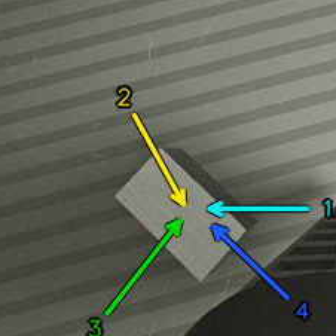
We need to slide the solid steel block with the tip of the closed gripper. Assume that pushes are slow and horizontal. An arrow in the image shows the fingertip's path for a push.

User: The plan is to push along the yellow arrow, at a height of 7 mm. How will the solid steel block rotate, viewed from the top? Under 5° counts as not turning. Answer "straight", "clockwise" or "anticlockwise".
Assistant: straight
